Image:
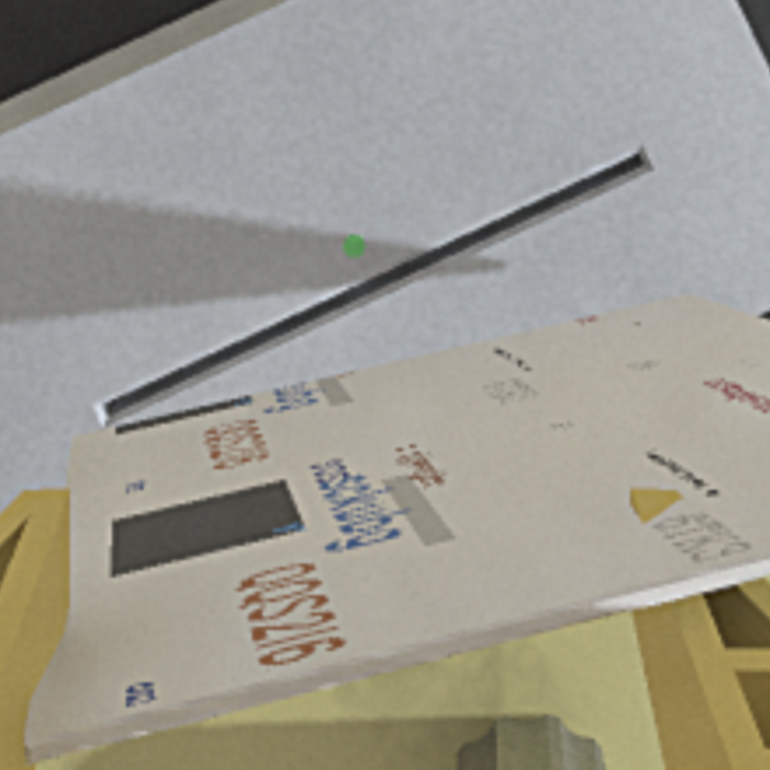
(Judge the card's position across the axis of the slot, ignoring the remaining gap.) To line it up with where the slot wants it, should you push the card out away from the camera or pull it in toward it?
Pull in

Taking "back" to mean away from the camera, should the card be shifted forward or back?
forward

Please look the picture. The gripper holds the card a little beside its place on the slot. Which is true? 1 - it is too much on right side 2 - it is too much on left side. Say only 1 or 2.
1

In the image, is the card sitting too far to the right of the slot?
Yes

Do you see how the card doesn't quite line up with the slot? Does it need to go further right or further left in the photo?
It needs to go further left.

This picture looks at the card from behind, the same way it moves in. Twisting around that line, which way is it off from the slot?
Clockwise.

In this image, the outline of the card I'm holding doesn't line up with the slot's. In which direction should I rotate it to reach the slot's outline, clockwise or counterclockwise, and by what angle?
Counterclockwise, 14°.

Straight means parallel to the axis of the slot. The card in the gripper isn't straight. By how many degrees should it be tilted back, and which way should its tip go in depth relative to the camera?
11°, tip toward the camera

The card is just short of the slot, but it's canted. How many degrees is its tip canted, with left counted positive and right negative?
+7°

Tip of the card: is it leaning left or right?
Left.

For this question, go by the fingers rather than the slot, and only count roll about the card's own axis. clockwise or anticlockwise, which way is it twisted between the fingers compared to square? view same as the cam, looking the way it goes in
anticlockwise

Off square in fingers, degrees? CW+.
-11°

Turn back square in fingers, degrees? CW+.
+11°
